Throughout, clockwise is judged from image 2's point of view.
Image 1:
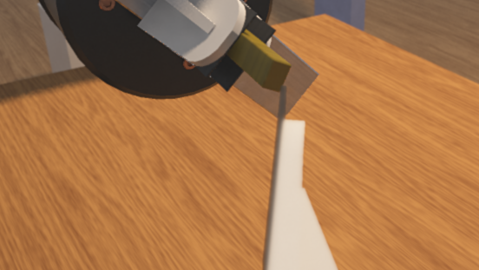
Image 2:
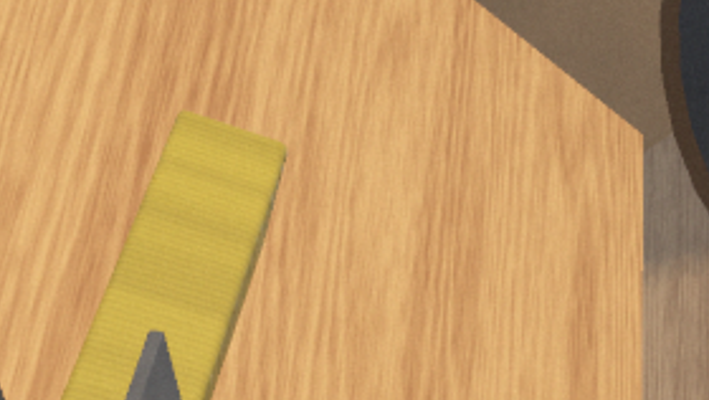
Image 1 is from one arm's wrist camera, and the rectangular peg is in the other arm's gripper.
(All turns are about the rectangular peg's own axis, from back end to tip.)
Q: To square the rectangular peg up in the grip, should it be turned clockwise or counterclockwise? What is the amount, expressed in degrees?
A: Counterclockwise, 18 degrees

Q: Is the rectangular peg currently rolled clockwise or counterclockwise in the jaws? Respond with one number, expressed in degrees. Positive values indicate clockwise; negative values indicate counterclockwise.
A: 18

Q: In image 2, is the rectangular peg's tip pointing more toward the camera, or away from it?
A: Away
